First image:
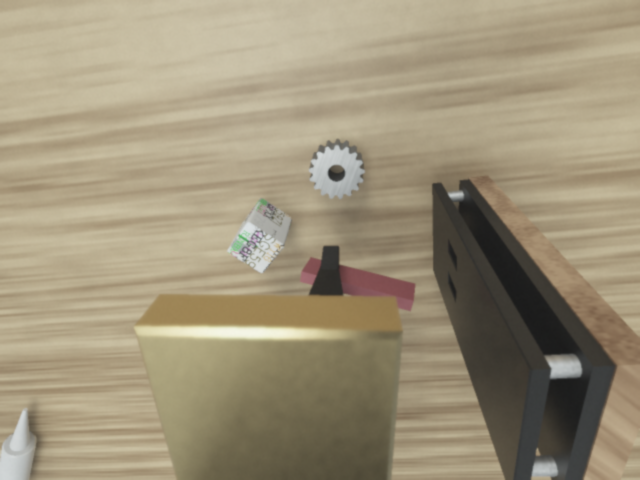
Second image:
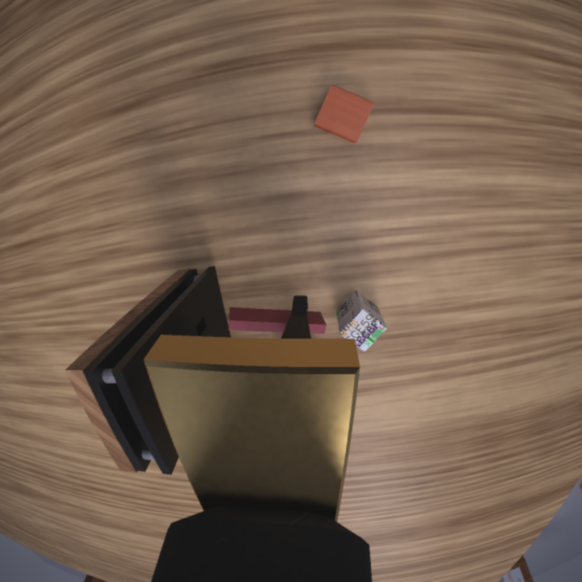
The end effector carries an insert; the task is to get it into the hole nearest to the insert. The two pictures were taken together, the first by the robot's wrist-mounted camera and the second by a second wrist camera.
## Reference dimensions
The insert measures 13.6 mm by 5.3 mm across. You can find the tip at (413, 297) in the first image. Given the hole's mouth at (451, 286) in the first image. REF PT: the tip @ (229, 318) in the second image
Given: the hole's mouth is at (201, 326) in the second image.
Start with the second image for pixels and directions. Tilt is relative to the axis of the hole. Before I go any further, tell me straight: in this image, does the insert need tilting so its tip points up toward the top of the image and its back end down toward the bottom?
No
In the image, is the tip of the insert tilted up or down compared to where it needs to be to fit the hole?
up
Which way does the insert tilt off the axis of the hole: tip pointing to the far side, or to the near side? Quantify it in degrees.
near side, 18°
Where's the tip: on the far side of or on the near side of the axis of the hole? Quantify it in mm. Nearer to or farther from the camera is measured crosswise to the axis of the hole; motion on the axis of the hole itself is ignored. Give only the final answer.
near side, 1.9 mm
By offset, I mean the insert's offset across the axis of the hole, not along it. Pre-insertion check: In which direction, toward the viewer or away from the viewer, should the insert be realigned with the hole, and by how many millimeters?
Away from the viewer, 1.9 mm
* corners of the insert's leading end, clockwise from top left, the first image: (415, 283), (413, 300), (410, 311), (412, 293)
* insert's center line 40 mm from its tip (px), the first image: (321, 273)
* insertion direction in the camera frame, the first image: [0.99, -0.10, -0.13]
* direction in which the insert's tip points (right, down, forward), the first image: [0.95, 0.23, -0.19]
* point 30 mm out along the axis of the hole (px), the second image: (259, 321)
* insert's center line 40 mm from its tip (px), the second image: (308, 321)
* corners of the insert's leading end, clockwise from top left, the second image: (229, 307), (229, 320), (228, 330), (229, 316)
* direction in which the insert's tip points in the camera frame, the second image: [-0.98, -0.06, -0.19]
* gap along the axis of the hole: 15.6 mm
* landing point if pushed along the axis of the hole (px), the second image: (199, 320)
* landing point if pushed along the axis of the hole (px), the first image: (452, 294)
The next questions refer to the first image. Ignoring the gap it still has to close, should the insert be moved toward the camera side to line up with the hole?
Yes
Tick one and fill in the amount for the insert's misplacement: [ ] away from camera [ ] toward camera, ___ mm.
Away from camera, 1.7 mm
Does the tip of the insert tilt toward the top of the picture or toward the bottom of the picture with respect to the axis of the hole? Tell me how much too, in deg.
down, 19°
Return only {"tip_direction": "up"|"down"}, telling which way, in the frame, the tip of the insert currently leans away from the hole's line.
{"tip_direction": "down"}
